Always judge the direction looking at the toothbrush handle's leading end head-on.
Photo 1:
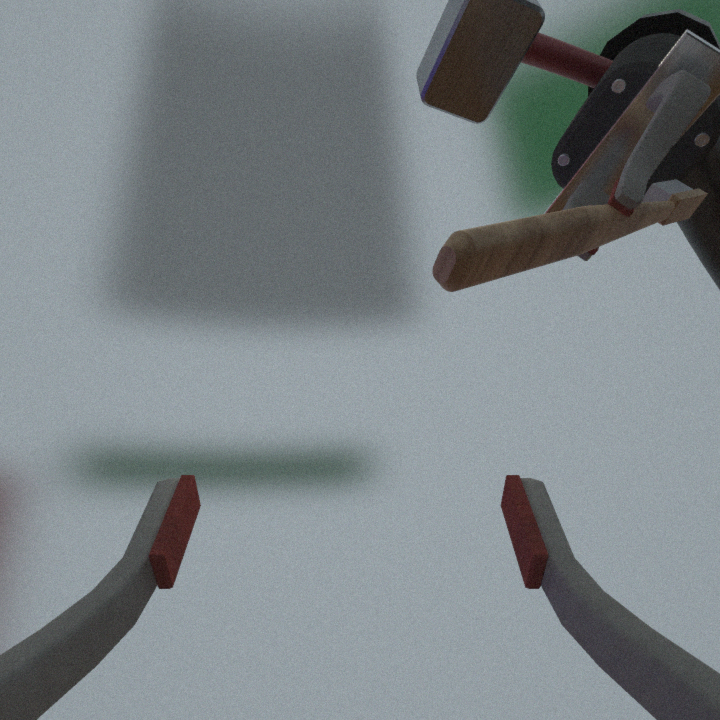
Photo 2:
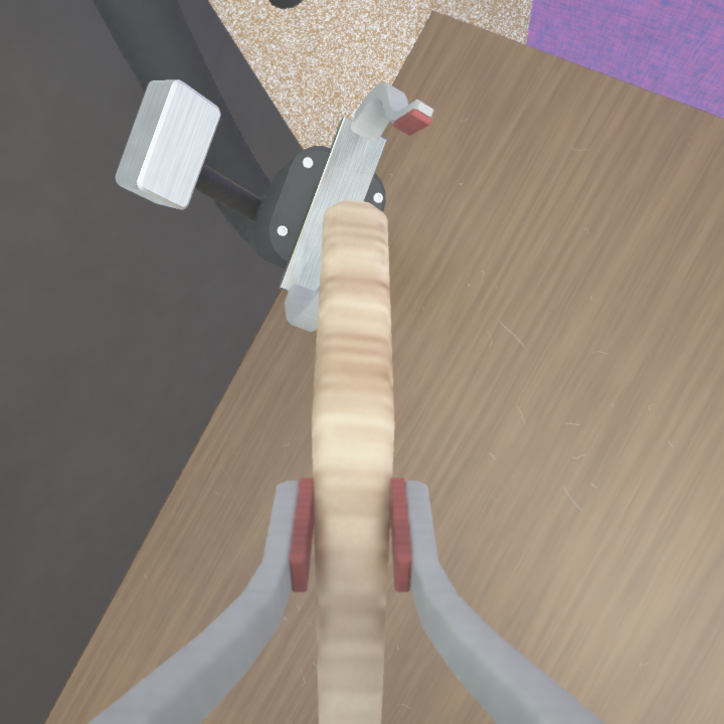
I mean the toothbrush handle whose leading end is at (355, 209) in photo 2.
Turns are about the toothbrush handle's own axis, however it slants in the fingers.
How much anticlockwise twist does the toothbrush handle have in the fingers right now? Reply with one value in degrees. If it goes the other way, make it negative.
+10
